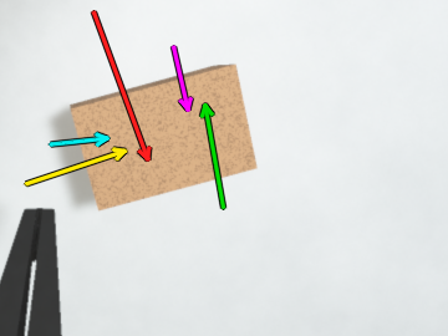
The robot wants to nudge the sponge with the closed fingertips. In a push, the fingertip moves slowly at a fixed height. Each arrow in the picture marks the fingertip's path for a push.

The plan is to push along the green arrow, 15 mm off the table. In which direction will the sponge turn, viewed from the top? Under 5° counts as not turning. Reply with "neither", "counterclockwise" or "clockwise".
counterclockwise
